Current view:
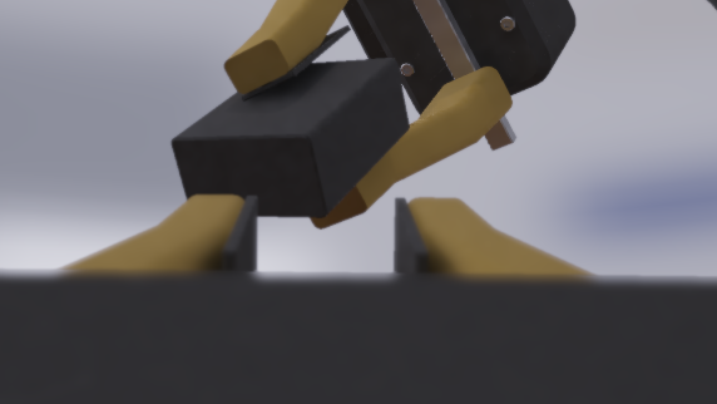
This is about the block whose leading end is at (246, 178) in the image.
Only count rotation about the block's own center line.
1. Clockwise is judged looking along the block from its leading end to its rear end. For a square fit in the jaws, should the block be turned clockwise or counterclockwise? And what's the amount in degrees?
18.9° counterclockwise
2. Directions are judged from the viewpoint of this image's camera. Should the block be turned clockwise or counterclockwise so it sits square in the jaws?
counterclockwise
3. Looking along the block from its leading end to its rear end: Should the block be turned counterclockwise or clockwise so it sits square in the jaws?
counterclockwise
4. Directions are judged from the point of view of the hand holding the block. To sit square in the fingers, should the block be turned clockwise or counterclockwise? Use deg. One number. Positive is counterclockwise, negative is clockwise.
-18.9
